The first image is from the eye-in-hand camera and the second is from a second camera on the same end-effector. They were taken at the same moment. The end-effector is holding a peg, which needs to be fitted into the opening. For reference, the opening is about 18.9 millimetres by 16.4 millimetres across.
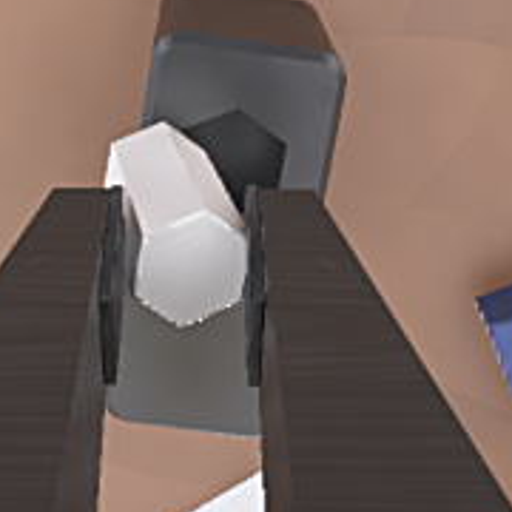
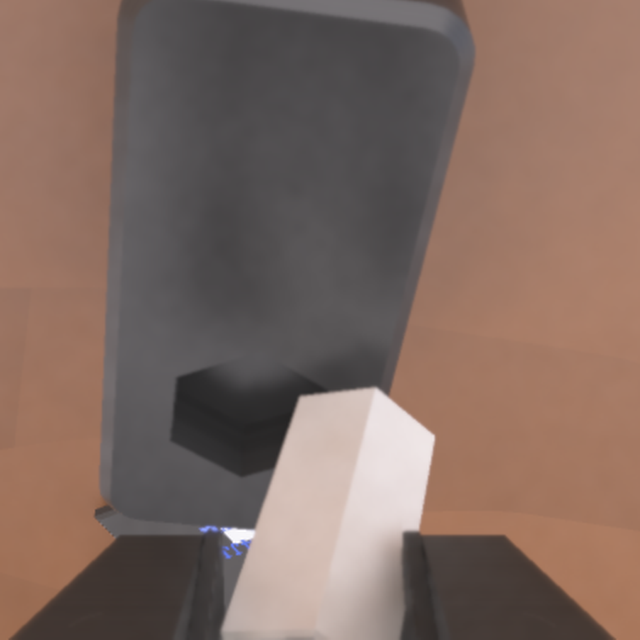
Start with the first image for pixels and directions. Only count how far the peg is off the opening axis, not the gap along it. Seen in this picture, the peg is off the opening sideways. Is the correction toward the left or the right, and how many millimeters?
Toward the right, 11.4 mm

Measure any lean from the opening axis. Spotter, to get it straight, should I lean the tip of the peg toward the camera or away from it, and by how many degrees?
Away from the camera, 2°

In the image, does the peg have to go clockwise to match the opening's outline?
No.

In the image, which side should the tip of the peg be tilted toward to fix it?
Right

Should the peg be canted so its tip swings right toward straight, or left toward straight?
Right

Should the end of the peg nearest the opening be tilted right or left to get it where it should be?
right
